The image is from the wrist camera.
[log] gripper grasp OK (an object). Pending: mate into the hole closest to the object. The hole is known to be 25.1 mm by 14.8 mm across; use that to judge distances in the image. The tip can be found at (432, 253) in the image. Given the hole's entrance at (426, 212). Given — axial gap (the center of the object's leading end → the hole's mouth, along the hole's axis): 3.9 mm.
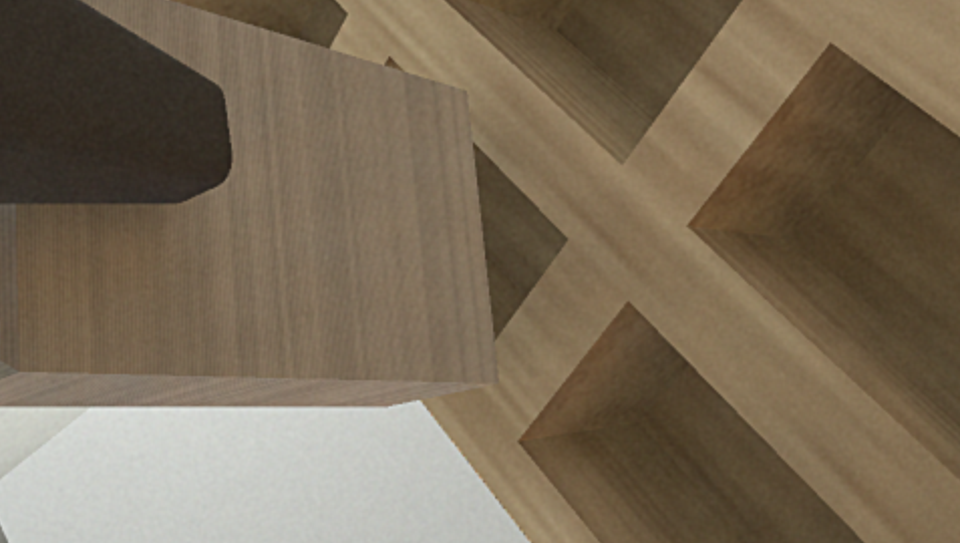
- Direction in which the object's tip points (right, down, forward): [0.72, 0.07, 0.70]
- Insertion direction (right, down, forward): [0.66, 0.00, 0.75]
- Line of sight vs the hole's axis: 42 deg
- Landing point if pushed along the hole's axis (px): (463, 255)
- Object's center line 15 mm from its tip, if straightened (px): (286, 245)
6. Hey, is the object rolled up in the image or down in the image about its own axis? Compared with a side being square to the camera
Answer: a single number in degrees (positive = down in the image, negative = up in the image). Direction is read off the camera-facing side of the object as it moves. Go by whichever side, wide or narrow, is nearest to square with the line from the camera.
-20
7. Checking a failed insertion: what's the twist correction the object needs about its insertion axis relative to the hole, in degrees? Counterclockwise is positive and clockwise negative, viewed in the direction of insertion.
36°
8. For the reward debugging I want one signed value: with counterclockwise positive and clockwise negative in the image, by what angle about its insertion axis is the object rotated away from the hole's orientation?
-36°
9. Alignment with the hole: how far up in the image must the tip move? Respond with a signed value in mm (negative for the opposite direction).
3
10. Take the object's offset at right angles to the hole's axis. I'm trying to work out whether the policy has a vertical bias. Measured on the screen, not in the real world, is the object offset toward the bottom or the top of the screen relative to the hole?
Bottom
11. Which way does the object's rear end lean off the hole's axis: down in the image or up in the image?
Up
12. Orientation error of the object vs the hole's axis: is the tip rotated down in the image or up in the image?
Down
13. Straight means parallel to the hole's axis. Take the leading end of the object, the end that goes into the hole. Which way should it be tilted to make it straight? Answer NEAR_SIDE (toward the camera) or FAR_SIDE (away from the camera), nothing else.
FAR_SIDE
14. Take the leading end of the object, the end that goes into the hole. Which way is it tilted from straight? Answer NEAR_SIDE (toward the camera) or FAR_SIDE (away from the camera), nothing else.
NEAR_SIDE
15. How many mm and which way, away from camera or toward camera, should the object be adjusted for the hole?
4 mm away from the camera.
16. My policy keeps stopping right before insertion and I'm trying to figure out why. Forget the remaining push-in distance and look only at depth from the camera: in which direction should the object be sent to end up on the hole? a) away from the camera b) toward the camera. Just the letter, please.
a
